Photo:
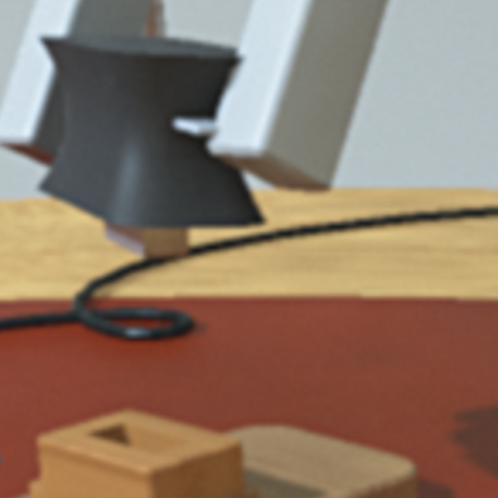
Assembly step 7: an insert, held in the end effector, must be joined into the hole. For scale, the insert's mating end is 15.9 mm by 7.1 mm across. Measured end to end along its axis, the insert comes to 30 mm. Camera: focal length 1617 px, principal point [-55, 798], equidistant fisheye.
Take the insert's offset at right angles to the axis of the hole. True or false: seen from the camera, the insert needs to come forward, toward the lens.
True
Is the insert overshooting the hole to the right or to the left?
right
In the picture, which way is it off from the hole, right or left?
right
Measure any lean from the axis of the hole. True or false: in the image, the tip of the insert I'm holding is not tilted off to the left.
False
